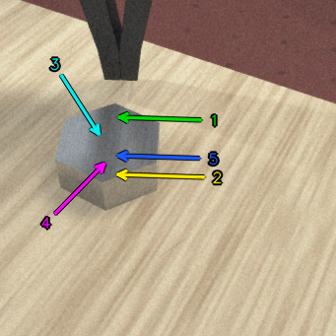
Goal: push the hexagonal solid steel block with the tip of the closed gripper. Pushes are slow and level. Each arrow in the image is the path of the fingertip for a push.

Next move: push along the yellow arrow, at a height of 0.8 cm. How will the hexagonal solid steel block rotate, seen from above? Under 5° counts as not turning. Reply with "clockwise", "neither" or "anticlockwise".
clockwise
